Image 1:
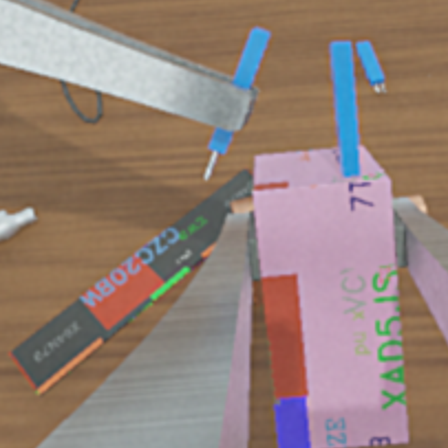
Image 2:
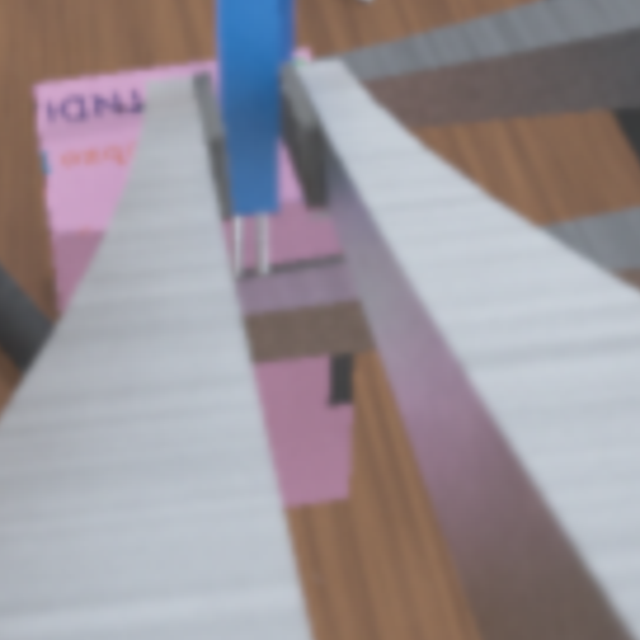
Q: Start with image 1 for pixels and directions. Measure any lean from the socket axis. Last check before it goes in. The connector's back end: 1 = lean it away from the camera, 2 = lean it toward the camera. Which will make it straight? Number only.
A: 1
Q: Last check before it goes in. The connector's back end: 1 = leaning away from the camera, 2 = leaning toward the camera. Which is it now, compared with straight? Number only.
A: 2
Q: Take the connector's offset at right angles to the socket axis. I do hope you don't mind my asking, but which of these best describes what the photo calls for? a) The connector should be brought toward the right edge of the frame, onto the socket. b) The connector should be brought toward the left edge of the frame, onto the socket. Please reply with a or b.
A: a
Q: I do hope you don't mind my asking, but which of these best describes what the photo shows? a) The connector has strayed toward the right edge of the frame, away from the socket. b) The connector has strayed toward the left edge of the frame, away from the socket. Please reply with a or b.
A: b
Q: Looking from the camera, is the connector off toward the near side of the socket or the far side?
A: Near side
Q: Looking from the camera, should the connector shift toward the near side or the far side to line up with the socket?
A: Far side
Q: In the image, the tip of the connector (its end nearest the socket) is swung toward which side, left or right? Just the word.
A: left
